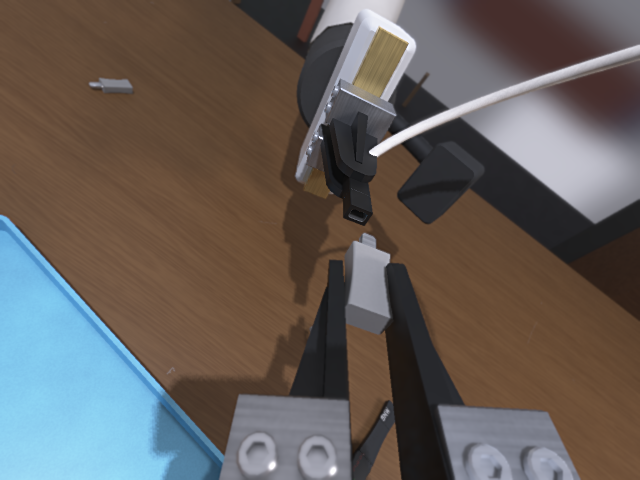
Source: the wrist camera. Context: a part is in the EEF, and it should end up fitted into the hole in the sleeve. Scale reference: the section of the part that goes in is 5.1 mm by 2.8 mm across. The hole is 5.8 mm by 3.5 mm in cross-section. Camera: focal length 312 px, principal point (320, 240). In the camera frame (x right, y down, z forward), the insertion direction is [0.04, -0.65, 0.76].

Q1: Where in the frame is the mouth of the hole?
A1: (357, 215)

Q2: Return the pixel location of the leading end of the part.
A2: (367, 236)

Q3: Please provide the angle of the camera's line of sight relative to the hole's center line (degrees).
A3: 36°

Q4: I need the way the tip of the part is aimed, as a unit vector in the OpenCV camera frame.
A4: [0.14, -0.63, 0.76]

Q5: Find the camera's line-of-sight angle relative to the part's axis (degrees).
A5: 38°

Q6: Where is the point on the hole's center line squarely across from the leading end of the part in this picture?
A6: (359, 234)

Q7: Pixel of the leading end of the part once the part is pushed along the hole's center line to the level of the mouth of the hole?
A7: (365, 218)

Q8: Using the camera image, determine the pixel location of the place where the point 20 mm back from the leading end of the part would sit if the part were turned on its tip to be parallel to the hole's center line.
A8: (372, 282)

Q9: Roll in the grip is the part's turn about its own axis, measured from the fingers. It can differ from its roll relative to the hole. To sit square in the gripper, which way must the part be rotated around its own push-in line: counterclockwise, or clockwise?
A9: It must be rotated counterclockwise, by 19 degrees.

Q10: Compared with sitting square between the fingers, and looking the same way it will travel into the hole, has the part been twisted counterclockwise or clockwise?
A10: clockwise

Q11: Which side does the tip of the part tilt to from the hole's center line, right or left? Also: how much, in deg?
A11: right, 5°

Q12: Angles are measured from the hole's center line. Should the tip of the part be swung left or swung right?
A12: It should be swung left.

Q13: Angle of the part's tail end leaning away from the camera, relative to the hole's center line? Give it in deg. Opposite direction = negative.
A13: -2

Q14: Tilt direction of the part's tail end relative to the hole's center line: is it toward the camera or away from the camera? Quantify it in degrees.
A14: toward, 2°

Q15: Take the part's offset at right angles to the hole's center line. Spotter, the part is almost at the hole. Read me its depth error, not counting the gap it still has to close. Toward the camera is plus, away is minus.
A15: -1.4 mm

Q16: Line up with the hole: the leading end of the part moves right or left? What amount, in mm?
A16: left, 2.5 mm

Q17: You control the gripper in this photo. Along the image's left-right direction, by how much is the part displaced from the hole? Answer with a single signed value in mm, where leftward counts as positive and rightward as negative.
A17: -2.5 mm
